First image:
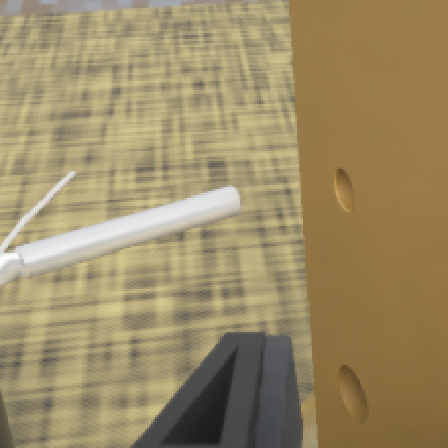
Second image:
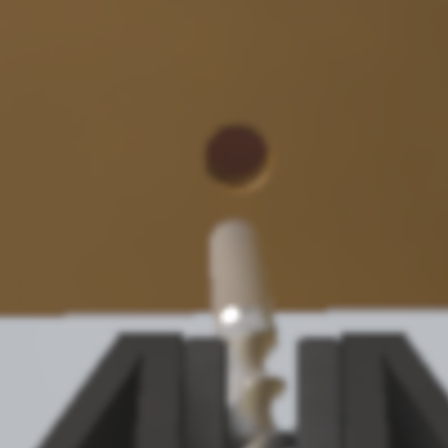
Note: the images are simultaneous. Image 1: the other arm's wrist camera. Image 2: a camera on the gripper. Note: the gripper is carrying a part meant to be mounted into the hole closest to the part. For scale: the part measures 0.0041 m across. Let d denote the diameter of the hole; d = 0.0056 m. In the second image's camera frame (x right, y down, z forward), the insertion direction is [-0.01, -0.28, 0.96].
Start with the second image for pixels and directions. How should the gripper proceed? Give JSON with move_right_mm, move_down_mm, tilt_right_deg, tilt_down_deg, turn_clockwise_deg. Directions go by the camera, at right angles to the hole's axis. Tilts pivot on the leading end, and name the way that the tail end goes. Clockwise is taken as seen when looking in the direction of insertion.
{"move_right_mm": 0.2, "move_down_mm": -4.2, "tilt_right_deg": -2, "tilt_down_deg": 3, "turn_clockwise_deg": 0}
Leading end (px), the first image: (237, 199)
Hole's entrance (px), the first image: (343, 189)
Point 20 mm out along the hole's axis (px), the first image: (207, 224)
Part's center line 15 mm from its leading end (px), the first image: (131, 231)
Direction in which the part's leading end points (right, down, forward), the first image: [0.83, -0.31, 0.46]
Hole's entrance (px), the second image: (237, 157)
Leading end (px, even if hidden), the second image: (235, 244)
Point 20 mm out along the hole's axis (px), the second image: (237, 210)
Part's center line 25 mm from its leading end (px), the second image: (244, 321)
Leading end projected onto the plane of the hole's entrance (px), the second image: (235, 205)
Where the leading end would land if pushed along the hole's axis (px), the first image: (329, 177)

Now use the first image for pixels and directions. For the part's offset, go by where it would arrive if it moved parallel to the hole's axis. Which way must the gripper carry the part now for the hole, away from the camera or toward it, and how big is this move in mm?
Toward the camera, 3.7 mm.
